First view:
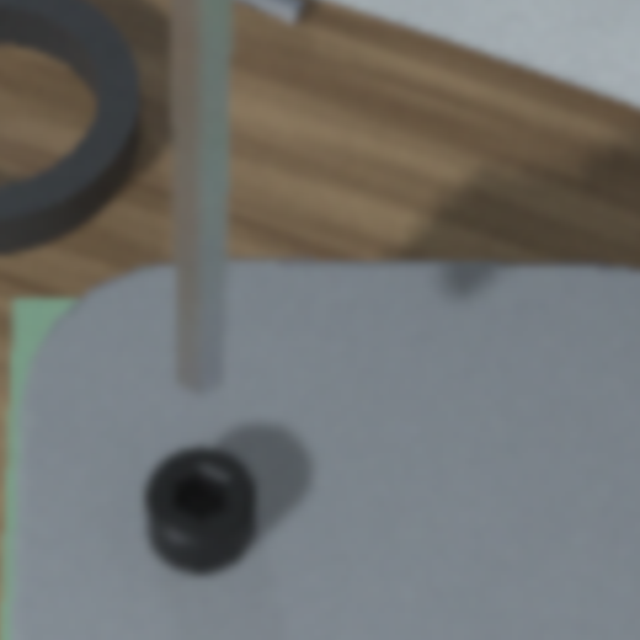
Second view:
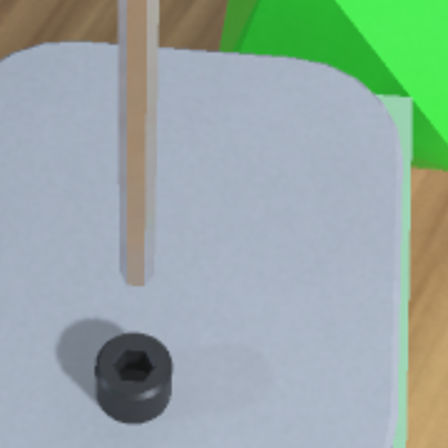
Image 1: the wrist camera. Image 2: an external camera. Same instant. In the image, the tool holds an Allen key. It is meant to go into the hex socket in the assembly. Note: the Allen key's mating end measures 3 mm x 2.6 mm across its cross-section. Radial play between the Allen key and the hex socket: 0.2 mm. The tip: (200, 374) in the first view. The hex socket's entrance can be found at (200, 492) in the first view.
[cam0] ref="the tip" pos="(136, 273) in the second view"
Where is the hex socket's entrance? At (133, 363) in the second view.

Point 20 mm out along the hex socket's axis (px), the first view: (200, 323)
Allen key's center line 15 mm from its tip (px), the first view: (200, 221)
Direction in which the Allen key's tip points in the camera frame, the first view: [0.00, 0.34, 0.94]
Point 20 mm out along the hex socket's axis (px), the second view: (136, 239)
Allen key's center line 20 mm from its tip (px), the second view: (137, 135)
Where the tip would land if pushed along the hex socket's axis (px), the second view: (135, 363)
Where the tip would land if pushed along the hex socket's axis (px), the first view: (200, 494)

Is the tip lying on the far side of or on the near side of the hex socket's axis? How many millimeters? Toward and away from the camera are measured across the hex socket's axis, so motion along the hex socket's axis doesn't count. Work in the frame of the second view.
0.0 mm
